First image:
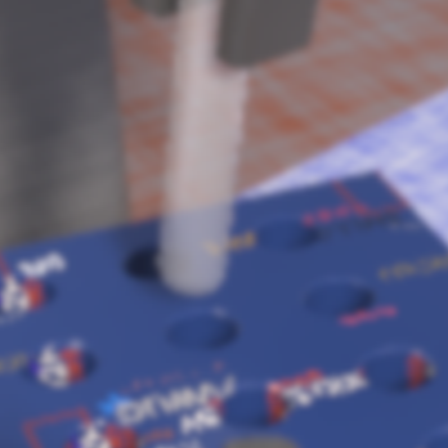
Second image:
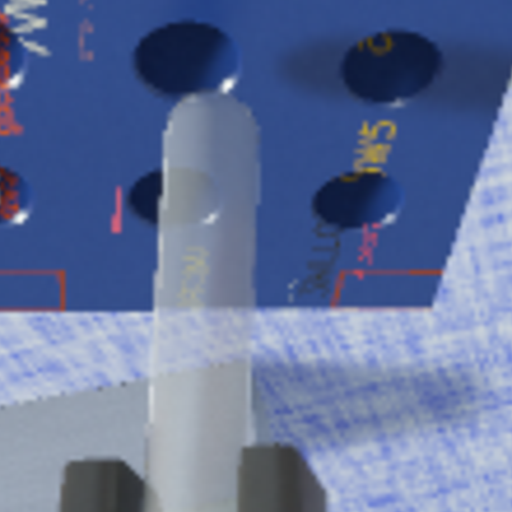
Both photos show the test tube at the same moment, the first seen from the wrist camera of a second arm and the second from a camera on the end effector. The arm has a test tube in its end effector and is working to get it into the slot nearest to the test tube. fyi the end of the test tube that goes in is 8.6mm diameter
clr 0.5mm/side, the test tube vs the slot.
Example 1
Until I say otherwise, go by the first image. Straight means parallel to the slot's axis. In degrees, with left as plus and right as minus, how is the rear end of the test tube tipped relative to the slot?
-9°
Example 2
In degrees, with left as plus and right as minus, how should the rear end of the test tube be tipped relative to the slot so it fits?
+9°
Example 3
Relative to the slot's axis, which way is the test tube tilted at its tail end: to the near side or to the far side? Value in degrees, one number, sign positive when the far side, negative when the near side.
-5
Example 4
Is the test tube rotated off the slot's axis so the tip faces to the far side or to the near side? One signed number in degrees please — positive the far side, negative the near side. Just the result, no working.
5
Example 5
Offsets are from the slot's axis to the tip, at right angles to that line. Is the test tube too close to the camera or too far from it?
Too far
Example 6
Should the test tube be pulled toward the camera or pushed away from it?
pulled
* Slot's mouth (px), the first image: (202, 329)
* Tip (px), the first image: (190, 290)
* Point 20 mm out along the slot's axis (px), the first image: (190, 193)
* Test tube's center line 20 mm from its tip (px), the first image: (202, 157)
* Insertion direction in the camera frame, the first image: [0.02, 0.77, 0.64]
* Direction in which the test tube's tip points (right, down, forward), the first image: [-0.14, 0.72, 0.68]
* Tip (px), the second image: (214, 100)
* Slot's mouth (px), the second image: (187, 63)
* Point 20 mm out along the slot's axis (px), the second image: (206, 233)
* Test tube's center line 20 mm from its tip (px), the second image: (205, 290)
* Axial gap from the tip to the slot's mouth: 5.1 mm
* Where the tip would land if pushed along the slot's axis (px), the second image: (209, 59)
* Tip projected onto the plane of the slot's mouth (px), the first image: (193, 323)
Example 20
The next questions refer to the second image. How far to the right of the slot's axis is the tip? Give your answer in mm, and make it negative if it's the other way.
2.1
